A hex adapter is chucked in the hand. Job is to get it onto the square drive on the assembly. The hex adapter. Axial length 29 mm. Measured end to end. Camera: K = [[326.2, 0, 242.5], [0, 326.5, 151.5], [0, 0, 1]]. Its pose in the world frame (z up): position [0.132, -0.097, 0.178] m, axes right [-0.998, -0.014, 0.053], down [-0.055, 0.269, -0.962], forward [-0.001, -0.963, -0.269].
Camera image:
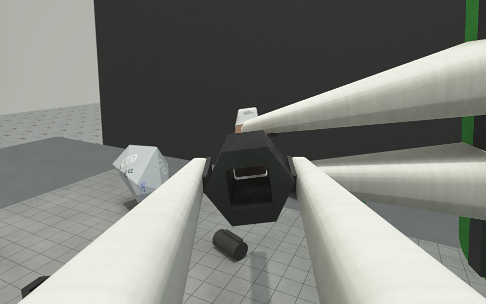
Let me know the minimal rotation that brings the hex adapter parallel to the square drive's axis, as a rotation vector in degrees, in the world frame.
[0, 0, 0]
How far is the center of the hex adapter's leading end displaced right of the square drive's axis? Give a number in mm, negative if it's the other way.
0.0
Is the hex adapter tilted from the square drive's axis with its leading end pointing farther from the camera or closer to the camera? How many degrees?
0°
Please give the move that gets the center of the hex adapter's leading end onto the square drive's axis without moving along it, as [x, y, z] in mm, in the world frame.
[0.0, 0.0, -0.1]
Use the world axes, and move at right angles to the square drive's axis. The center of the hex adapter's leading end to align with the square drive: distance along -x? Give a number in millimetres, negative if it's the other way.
0.0
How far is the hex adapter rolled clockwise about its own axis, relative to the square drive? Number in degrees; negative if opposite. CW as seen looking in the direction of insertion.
0
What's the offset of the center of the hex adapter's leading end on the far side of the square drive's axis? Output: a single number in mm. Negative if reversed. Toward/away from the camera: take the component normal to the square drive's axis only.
-0.1
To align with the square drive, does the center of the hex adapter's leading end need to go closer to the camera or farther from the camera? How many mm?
farther, 0.1 mm
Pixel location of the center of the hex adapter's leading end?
[249, 162]
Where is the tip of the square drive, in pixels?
[249, 160]
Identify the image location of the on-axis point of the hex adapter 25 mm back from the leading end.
[249, 183]
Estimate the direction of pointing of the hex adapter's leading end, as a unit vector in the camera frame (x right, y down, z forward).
[0.02, -0.24, 0.97]
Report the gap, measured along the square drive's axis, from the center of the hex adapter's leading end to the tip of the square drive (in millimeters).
2.8 mm
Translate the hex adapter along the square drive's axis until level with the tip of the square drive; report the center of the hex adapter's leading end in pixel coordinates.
[249, 160]
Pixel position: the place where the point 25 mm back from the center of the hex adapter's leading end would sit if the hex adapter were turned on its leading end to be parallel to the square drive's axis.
[249, 183]
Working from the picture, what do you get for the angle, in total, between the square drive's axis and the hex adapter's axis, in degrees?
0°
